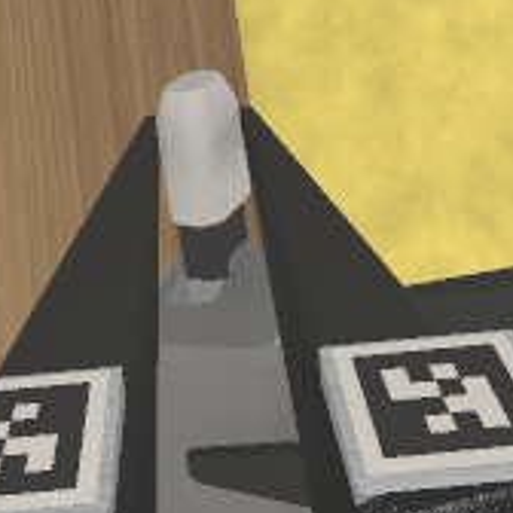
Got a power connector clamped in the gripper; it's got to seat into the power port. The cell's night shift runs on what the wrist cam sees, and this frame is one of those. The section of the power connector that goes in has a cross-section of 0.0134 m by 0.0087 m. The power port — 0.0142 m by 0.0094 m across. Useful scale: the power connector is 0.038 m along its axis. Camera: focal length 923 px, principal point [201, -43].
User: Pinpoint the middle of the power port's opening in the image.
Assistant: [198, 285]
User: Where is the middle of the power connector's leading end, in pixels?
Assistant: [221, 264]
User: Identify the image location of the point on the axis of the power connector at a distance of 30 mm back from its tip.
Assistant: [198, 119]
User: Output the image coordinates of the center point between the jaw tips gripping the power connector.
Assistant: [199, 121]
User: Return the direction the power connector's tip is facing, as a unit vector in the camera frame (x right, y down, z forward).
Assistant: [0.15, 0.98, 0.15]
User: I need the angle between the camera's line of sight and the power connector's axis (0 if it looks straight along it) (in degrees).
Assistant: 63°
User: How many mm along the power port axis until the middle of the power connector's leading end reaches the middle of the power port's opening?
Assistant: 3 mm
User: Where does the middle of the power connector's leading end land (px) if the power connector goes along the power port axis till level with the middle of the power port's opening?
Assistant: [223, 280]
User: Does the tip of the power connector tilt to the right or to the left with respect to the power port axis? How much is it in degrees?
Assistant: right, 2°
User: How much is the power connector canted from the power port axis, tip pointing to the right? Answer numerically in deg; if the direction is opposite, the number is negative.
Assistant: 2
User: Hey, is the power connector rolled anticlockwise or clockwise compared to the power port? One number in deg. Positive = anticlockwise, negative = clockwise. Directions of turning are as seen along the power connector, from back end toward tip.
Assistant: -13
